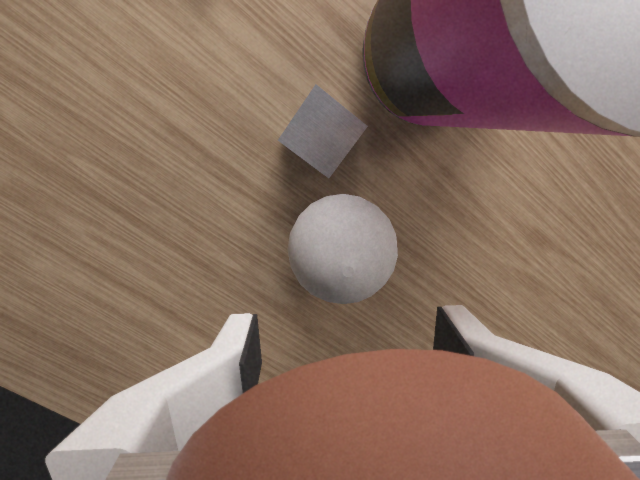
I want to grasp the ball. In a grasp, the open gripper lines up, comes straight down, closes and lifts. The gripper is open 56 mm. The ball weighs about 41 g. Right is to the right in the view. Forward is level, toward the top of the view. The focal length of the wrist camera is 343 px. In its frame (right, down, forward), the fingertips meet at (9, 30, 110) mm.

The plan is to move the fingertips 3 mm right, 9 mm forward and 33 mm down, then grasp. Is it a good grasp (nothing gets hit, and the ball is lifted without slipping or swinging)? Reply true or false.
false

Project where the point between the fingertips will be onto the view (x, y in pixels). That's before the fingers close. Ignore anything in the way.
(346, 267)

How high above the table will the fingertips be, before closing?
49 mm
